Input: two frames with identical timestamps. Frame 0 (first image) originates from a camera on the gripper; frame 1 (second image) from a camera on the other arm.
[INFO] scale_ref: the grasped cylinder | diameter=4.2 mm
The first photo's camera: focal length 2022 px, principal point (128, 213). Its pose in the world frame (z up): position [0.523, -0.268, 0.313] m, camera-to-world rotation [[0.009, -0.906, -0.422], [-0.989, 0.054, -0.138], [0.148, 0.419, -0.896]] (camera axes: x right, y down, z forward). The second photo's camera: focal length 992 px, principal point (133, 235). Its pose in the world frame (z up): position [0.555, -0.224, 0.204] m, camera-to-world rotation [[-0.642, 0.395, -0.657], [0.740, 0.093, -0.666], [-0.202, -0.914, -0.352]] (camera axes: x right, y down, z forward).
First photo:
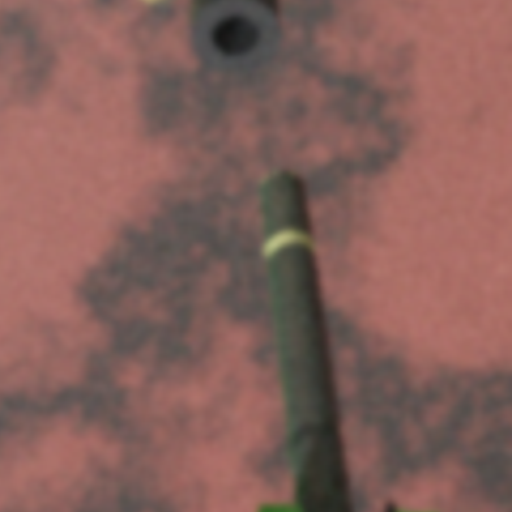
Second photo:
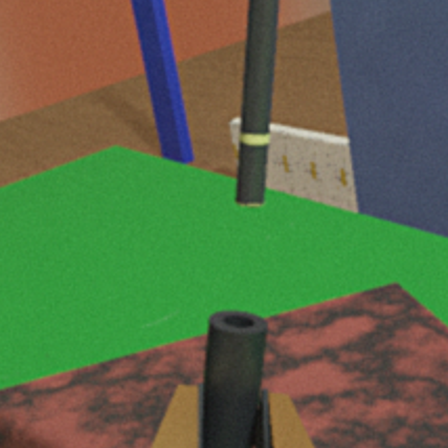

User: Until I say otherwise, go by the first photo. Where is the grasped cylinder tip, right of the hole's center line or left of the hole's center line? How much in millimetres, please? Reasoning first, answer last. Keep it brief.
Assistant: Tip at (282, 188), hole at (235, 35)
Gap along the axis ≈ 15.1 mm
Pushed straight in, it lands at (276, 91)
Its miss has a component of 38.0 px right
Scale that way ≈ 10.79 px/mm
Offset = 38.0 / 10.79 = 3.5 mm
Answer: Right, 3.5 mm
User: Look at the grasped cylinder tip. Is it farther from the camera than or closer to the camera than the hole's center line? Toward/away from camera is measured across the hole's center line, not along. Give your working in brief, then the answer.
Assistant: The first photo: tip at (282, 188), hole at (235, 35)
The second photo: tip at (249, 203), hole at (238, 321)
Let g be the gap along the axis, d the offset away from the first photo's camera, and s the offset to the right in the first photo
s ≈ 3.5 mm
In the first photo it looks 13.5 mm out along the axis: 0.54 g + 0.84 d - 0.01 s = 13.5
In the second photo it looks 16.8 mm out along the axis: 0.93 g + 0.33 d + 0.17 s = 16.8
Solving: g = 15.2 mm, d = 6.4 mm
Answer: Farther
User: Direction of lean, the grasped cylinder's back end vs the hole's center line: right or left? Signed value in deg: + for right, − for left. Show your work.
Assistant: Tip at (282, 188)
30 mm back along its center line: (313, 424)
If it were straight, that would be at (297, 425)
The difference has a component of 15.7 px right
At about 13.18 px/mm, that's 15.7 / 13.18 = 1.2 mm
Its back end leans asin(1.2 / 30) = 2° that way, so its tip points left
Answer: +2
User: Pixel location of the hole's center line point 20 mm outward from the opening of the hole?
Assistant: (240, 164)
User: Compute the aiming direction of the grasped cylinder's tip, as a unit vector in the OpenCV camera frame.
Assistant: [-0.02, -0.61, 0.79]
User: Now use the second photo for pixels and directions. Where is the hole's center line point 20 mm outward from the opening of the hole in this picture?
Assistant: (253, 183)
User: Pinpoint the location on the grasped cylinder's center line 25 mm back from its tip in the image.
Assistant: (262, 24)
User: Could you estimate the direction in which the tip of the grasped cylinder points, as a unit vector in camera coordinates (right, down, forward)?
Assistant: [-0.04, 0.96, 0.28]
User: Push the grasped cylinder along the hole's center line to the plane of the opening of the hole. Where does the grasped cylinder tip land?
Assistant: (238, 302)
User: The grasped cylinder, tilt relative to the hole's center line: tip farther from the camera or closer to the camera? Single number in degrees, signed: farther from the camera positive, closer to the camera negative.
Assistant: -1
